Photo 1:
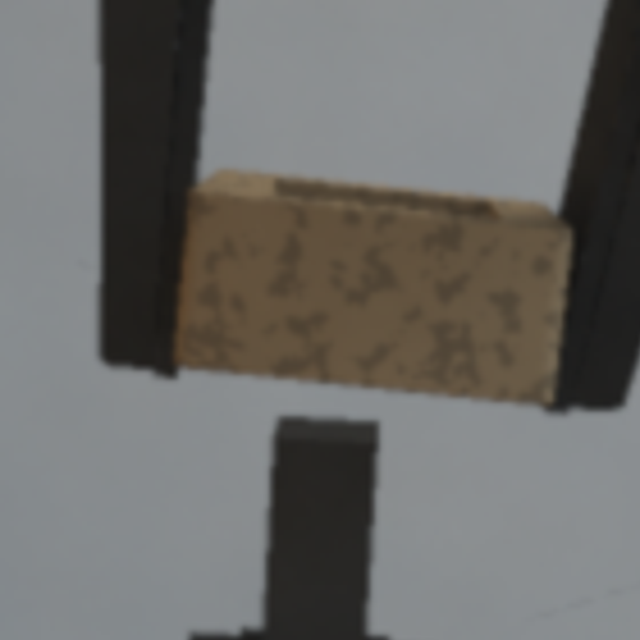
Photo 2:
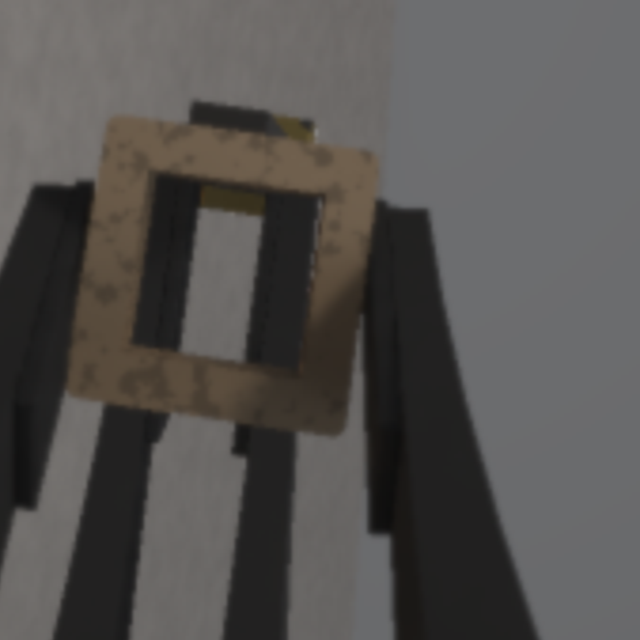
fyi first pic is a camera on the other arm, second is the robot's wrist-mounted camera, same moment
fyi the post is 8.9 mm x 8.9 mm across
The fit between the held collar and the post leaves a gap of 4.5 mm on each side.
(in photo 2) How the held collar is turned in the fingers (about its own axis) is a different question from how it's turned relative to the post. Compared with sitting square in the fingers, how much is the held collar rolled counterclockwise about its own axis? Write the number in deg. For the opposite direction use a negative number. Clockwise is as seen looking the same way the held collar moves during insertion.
-4
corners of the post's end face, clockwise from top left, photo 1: (278, 415), (379, 421), (378, 443), (272, 437)
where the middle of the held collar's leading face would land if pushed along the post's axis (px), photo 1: (358, 467)
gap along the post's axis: 8.7 mm

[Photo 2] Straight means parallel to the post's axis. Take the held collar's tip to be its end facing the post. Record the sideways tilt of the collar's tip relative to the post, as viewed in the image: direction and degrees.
Left, 3°

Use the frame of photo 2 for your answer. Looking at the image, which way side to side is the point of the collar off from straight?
Left
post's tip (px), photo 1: (327, 429)

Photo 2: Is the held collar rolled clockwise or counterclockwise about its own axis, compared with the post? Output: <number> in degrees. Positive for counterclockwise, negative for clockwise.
0
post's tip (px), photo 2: (224, 144)
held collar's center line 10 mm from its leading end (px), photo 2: (224, 272)
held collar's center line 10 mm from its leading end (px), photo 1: (378, 233)
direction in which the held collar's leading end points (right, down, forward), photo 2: [0.01, 0.21, 0.98]
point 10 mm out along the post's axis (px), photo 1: (334, 314)

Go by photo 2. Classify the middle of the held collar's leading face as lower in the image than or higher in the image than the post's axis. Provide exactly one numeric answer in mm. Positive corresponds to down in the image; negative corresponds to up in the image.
13.6

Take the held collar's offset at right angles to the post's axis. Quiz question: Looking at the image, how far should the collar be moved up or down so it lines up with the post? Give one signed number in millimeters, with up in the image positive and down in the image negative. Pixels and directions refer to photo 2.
+13.6 mm
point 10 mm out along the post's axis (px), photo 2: (217, 140)
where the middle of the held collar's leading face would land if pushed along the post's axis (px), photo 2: (232, 268)
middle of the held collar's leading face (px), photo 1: (365, 358)
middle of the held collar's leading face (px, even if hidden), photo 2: (227, 271)

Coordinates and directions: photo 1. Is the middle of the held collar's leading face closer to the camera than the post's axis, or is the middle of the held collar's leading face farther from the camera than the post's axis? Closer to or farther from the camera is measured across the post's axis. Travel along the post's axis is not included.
closer

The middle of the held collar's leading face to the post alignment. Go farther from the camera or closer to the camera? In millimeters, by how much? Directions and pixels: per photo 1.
13.4 mm farther
